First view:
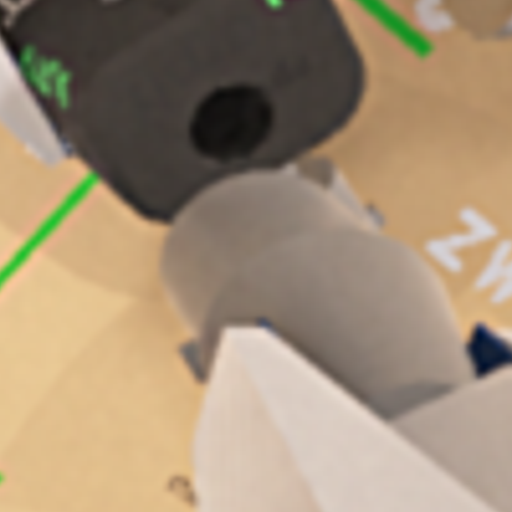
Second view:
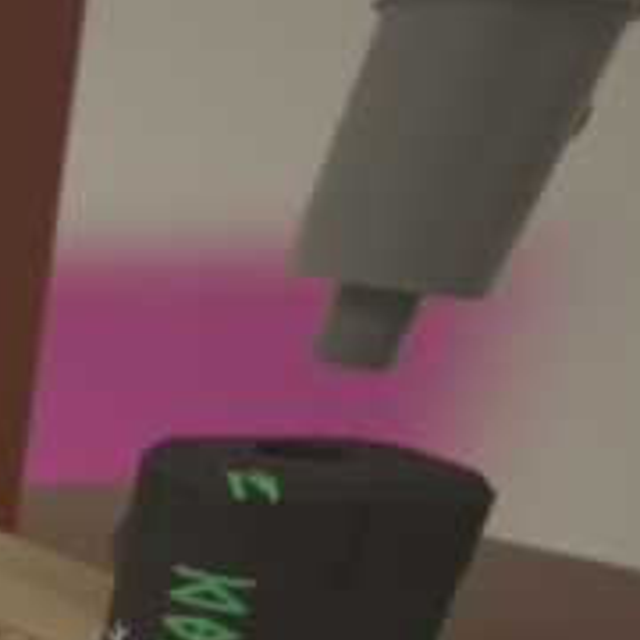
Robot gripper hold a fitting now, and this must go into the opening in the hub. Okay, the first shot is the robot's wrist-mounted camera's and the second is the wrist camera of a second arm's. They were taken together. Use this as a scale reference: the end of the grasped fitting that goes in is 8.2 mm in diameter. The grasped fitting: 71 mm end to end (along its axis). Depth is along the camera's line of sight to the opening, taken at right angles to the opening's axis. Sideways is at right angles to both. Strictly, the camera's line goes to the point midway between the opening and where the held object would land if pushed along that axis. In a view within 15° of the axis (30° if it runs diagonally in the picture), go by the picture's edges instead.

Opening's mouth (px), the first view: (232, 124)
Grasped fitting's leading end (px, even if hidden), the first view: (233, 234)
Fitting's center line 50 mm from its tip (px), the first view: (407, 438)
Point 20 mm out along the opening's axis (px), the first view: (311, 174)
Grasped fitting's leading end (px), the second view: (346, 362)
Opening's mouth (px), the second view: (302, 450)
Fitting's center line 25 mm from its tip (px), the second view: (469, 83)
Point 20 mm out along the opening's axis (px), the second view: (364, 234)
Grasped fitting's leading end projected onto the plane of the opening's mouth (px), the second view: (324, 435)
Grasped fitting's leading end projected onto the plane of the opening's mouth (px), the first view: (207, 213)
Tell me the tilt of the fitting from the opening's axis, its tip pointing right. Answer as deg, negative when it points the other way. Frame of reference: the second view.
-7
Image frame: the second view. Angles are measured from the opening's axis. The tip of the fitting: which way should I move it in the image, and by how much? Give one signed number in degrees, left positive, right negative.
-7°
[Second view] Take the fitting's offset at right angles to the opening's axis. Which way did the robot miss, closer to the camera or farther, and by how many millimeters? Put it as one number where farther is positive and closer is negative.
+10.2 mm
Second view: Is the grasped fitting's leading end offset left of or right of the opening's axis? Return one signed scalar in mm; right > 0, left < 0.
+1.6
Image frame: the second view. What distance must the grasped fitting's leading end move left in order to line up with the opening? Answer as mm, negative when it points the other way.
+1.6
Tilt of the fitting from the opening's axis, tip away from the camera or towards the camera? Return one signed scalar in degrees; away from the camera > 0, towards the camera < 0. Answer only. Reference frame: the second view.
+1
